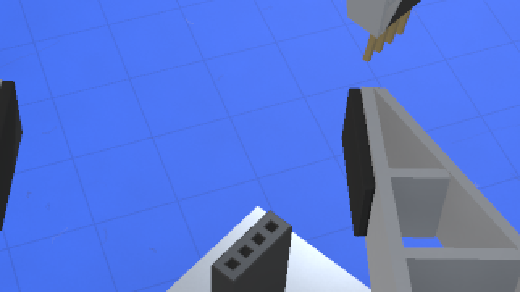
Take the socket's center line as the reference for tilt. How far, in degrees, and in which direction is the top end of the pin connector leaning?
6° to the right
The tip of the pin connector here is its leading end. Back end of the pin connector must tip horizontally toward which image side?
Left
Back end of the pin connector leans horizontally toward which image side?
Right
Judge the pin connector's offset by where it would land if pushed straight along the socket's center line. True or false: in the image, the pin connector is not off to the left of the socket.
True
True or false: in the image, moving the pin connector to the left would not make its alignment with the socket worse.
True
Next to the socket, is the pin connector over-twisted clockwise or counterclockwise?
counterclockwise
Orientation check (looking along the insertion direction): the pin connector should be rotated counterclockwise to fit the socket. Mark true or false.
False
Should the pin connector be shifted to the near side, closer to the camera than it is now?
Yes
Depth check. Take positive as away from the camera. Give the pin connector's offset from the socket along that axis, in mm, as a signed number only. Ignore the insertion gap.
+36.7
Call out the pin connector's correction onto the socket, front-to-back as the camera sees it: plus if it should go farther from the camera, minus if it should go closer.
-36.7 mm
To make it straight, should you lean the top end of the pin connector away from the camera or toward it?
toward
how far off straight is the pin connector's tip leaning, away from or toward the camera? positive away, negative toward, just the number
-9°
